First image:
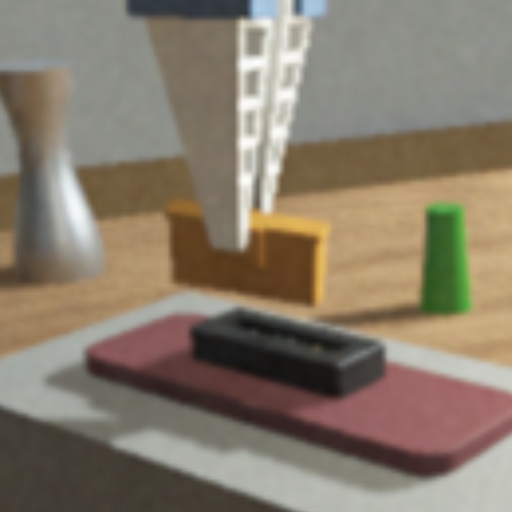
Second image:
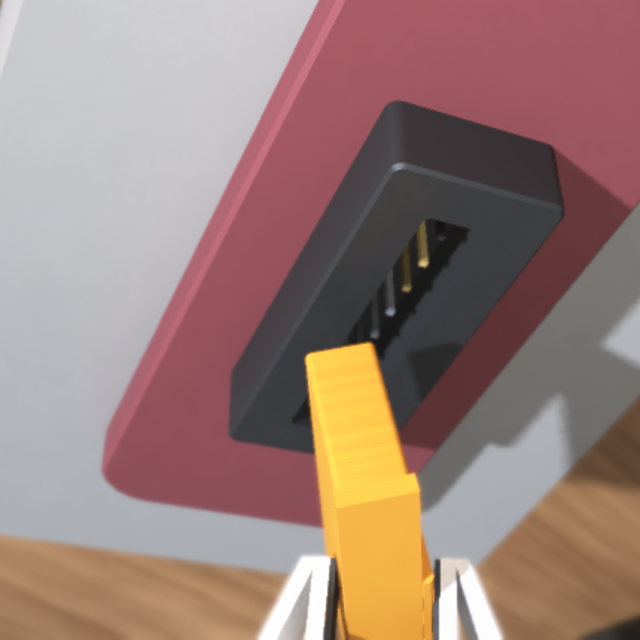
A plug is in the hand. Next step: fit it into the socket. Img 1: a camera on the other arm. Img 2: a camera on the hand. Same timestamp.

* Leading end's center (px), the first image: [247, 289]
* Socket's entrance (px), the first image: [284, 333]
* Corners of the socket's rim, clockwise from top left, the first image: [219, 323], [238, 316], [353, 344], [334, 353]
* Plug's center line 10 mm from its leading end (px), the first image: [246, 252]
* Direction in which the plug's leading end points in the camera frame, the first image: [-0.06, 0.81, 0.59]
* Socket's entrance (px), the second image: [383, 336]
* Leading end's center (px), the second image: [349, 466]
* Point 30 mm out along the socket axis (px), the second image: [396, 605]
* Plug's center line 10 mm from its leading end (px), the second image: [367, 543]
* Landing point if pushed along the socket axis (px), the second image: [347, 393]
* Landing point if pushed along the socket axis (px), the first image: [250, 326]
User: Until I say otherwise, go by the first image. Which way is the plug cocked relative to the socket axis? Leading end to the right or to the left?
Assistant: Left
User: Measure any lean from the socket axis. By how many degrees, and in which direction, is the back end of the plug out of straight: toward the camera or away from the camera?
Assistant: 11°, toward the camera
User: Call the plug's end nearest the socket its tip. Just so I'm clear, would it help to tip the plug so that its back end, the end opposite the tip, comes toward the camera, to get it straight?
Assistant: No
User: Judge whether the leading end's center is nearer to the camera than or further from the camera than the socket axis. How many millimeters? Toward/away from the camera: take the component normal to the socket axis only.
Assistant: 7 mm further
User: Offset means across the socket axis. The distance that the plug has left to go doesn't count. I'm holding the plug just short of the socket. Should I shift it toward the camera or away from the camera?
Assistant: I should shift it toward the camera.
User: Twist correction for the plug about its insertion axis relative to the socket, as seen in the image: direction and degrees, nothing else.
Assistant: clockwise 24°
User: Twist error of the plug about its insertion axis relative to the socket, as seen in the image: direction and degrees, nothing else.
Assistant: counterclockwise 24°
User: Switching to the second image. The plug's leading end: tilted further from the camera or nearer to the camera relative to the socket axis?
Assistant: Further
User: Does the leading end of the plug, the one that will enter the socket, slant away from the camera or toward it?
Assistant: away
